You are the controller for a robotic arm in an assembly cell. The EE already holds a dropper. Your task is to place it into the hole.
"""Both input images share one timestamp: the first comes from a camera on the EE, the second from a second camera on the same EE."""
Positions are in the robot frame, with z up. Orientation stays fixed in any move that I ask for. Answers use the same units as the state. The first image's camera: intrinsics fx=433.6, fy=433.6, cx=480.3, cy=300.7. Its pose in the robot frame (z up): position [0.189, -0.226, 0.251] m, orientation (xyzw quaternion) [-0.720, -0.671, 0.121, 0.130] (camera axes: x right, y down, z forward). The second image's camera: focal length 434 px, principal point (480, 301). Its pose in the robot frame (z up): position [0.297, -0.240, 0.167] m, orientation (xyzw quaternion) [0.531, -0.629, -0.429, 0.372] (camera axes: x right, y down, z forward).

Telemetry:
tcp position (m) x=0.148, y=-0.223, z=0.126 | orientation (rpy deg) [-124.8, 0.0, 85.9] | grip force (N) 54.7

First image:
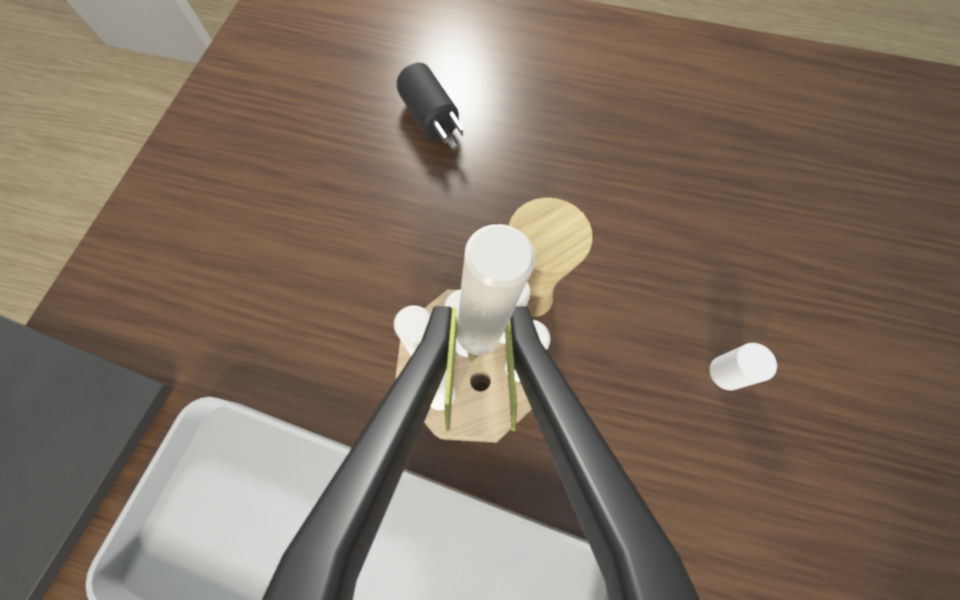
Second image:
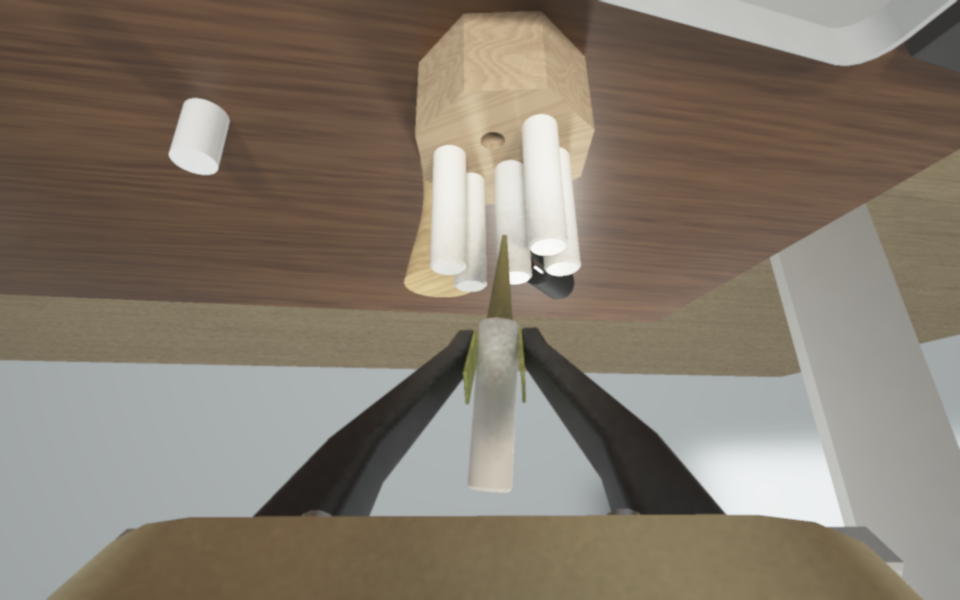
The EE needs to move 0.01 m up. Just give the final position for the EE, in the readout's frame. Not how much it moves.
x=0.148, y=-0.223, z=0.136
